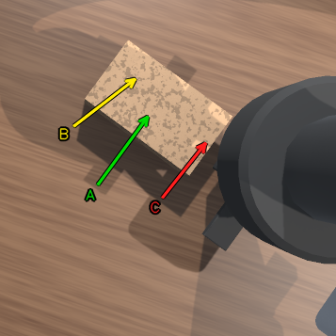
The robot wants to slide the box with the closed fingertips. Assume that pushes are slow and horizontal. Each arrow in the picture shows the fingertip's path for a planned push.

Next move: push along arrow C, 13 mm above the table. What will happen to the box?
It slides, and turns counterclockwise by about 35° (seen from above).
